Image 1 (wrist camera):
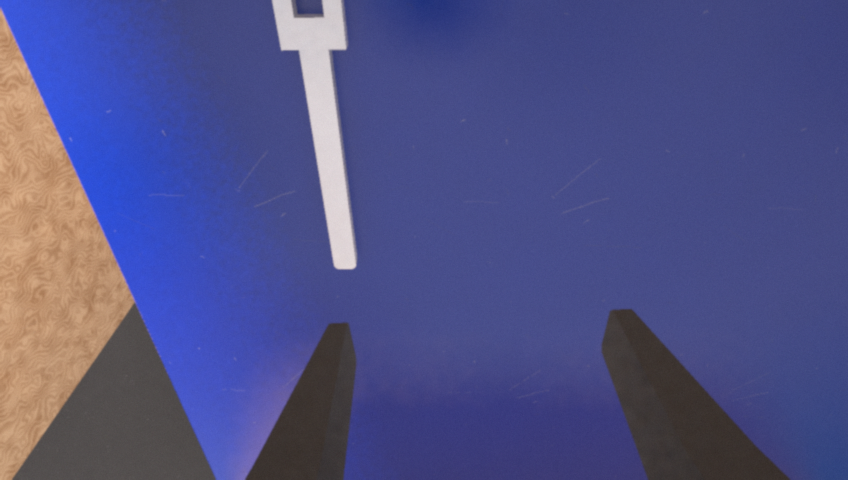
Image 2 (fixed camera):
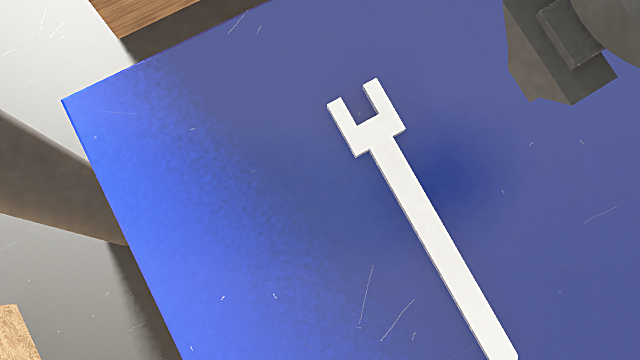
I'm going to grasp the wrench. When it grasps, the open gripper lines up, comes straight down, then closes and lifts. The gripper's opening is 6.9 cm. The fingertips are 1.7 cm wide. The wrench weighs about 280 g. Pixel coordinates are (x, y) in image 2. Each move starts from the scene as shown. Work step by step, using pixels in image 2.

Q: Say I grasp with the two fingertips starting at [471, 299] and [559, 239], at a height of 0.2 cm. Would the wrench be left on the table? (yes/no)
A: Way in: a finger hits the wrench at [475, 311].
Answer: yes

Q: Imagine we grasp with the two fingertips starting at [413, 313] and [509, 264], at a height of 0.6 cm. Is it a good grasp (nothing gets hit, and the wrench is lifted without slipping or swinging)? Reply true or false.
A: Way in: clear.
The fingers overlap it by 0.4 cm from their tips.
Width at the pads: 1.6 cm
Once gripped, the pads press on it head-on.
Weight: about 280 g
Center of mass: [420, 213], 5.4 cm horizontally from the middle of where it's gripped
The pads can hold that.
Answer: true

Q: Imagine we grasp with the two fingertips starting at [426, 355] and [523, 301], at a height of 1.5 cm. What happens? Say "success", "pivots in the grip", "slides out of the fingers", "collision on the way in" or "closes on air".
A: Way in: clear.
Between the pads: nothing. They close 0.6 cm short of it.
Answer: closes on air

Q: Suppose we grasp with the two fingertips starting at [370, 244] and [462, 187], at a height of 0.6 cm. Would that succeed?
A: Way in: clear.
The fingers overlap it by 0.4 cm from their tips.
Width at the pads: 1.6 cm
Once gripped, the pads press on it head-on.
Weight: about 280 g
Center of mass: [420, 213], 0.0 cm horizontally from the middle of where it's gripped
The pads can hold that.
Answer: Yes.

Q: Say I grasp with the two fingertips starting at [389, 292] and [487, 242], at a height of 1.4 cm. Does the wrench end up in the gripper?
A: Way in: clear.
Between the pads: nothing. They close 0.4 cm short of it.
Answer: No.
